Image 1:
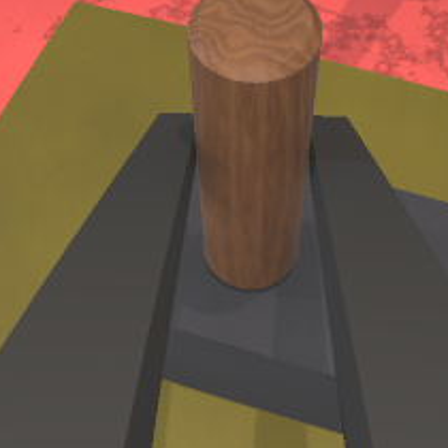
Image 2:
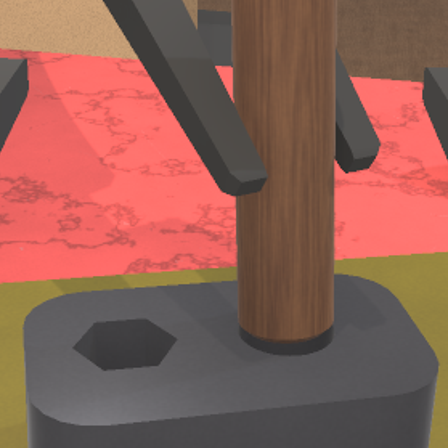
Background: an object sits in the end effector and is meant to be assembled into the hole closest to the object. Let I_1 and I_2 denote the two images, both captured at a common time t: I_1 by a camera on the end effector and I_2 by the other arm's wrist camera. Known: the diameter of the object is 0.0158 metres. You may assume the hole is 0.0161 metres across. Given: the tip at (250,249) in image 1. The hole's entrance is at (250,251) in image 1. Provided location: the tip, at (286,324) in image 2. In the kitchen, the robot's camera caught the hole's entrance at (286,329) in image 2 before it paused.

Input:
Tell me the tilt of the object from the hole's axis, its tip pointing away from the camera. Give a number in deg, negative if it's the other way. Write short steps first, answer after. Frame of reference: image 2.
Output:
Tip at (286,324)
50 mm back along its center line: (283,24)
If it were straight, that would be at (304,31)
The difference has a component of 7.1 px farther from the camera
At about 1.79 px/mm, that's 7.1 / 1.79 = 4.0 mm
Its rear end leans asin(4.0 / 50) = 5° that way, so its tip points closer to the camera
Answer: -5
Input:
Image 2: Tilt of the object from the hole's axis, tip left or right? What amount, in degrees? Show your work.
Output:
Tip at (286,324)
50 mm back along its center line: (283,24)
If it were straight, that would be at (304,31)
The difference has a component of 21.1 px left
At about 6.7 px/mm, that's 21.1 / 6.7 = 3.1 mm
Its rear end leans asin(3.1 / 50) = 4° that way, so its tip points right
Answer: Right, 4°
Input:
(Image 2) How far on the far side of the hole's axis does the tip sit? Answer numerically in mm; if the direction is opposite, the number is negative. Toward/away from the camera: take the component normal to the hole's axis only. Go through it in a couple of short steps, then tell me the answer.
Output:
Image 2: tip at (286,324), hole at (286,329)
Image 1: tip at (250,249), hole at (250,251)
Let g be the gap along the axis, d the offset away from image 2's camera, and s the offset to the right in image 2
s ≈ -0.1 mm
In image 2 it looks 0.8 mm out along the axis: 0.86 g + 0.51 d = 0.8
In image 1 it looks 0.3 mm out along the axis: 0.53 g - 0.7 d + 0.48 s = 0.3
Solving: g = 0.8 mm, d = 0.1 mm
Answer: 0.1
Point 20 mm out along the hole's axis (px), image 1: (250,183)
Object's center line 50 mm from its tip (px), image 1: (254,70)
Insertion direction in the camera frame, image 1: [-0.05, 0.57, 0.82]
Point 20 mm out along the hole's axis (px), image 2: (292,220)
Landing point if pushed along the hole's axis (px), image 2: (285,329)
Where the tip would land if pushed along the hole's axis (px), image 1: (250,252)
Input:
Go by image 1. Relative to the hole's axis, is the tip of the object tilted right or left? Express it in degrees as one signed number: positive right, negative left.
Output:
0
